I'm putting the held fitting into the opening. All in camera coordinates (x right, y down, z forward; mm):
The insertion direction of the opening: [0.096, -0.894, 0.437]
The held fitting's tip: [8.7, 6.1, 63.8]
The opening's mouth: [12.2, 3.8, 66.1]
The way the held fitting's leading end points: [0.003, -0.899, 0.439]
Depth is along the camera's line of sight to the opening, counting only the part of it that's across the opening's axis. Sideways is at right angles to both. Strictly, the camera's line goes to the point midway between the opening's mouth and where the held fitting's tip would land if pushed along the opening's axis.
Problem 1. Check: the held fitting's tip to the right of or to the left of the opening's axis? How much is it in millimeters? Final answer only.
left, 3.0 mm

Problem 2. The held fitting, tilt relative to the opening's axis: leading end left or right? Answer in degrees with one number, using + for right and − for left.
-5.3

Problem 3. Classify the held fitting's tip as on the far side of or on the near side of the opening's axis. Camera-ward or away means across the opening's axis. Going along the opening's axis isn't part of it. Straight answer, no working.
near side

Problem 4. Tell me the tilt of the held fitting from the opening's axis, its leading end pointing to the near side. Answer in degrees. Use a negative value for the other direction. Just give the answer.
0.7
